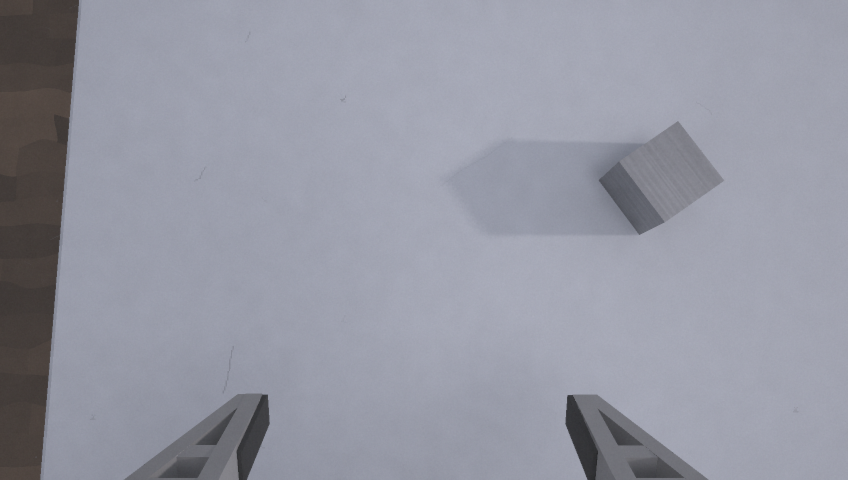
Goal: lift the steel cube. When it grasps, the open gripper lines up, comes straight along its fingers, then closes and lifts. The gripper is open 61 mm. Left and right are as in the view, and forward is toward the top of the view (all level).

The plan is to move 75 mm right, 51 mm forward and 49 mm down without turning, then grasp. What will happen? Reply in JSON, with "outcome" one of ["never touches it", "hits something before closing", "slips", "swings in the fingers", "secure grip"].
{"outcome": "slips"}
